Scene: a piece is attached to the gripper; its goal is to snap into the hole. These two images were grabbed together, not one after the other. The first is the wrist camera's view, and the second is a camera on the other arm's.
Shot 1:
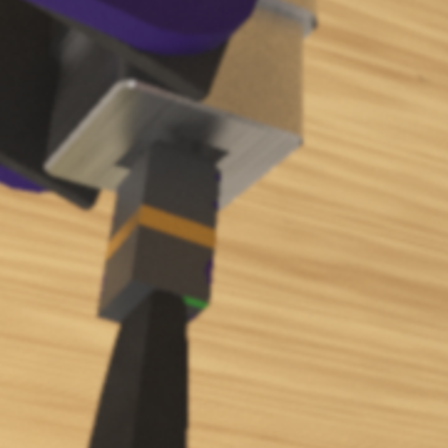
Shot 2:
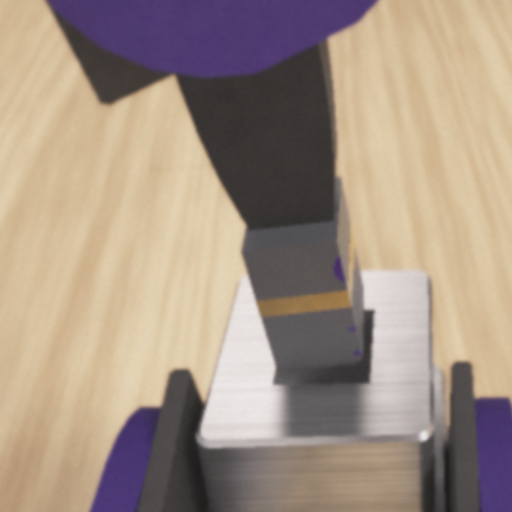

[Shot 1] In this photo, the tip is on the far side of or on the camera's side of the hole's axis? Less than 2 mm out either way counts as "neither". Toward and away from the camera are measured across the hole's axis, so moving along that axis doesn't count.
neither
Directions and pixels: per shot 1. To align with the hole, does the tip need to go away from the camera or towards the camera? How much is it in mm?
0.0 mm
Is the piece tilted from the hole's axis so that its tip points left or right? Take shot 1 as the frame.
Right
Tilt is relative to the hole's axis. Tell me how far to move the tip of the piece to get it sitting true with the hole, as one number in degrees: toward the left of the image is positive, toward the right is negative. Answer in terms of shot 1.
2°
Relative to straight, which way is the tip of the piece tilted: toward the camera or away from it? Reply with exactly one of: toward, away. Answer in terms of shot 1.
away
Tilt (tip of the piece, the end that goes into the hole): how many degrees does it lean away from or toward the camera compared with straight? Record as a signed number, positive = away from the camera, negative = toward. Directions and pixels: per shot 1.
7°
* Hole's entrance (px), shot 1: (171, 158)
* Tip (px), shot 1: (170, 163)
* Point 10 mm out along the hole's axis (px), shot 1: (163, 253)
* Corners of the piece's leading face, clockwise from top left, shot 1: (157, 138), (210, 158), (184, 187), (132, 169)
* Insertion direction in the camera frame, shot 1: [0.01, -0.81, 0.59]
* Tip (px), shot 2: (325, 340)
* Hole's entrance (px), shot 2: (326, 345)
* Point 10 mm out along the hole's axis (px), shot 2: (319, 260)
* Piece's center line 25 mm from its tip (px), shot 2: (271, 124)
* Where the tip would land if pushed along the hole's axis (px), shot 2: (325, 345)
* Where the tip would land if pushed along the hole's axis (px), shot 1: (171, 158)
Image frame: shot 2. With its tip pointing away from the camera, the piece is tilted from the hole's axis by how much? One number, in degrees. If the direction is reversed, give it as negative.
4
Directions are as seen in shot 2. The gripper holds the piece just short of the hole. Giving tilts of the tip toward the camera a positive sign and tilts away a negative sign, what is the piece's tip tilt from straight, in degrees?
-4°
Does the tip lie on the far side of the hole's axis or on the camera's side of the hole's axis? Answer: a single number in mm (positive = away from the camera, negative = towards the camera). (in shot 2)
0.0
